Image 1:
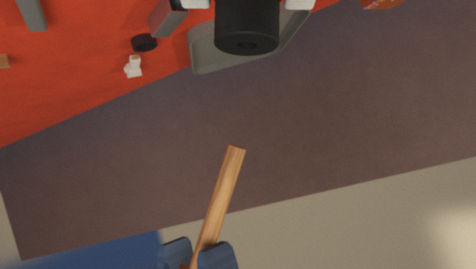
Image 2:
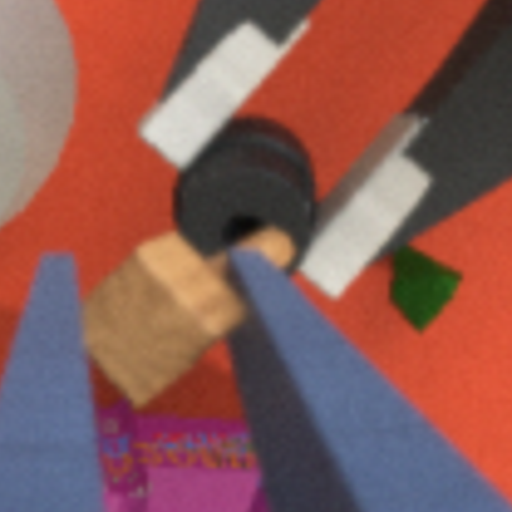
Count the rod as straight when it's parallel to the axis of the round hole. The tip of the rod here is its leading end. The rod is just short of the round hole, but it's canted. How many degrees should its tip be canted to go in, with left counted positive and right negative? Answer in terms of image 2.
+14.7°

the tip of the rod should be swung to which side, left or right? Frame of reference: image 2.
left

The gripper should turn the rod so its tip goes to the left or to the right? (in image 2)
So the tip goes to the left.

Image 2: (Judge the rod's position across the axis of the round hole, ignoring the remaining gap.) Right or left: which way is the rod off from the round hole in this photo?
It's off to the right.

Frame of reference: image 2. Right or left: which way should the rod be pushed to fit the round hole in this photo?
It should be pushed to the left.

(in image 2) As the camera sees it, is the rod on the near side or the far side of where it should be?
the near side

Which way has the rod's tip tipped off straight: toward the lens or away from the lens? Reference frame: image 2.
Away from the lens, by 8.6°.

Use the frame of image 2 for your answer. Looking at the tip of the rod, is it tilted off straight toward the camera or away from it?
Away

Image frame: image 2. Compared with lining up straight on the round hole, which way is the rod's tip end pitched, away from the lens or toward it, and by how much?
Away from the lens, 8.6°
